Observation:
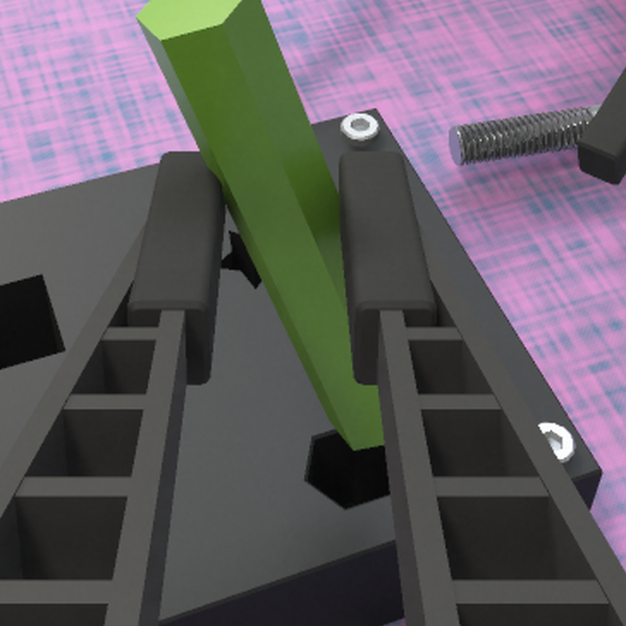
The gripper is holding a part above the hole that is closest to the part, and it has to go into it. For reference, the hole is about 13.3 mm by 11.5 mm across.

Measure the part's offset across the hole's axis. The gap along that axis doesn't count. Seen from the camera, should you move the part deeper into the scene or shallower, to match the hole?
Deeper
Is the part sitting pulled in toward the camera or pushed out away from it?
Pulled in toward the camera, 4.3 mm.
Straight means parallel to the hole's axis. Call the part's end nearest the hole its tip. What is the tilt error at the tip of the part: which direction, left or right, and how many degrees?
Right, 19°
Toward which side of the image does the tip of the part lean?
Right
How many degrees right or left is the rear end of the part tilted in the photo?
19° left.
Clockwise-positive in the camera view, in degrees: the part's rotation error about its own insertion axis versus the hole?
20°
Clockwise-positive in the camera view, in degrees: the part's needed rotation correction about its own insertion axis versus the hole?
-20°
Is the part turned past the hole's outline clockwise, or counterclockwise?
clockwise
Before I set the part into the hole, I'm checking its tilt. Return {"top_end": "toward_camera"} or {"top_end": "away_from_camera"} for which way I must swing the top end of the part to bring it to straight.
{"top_end": "toward_camera"}
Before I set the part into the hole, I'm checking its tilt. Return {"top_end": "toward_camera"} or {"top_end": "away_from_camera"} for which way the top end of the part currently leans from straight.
{"top_end": "away_from_camera"}
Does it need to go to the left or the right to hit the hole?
left
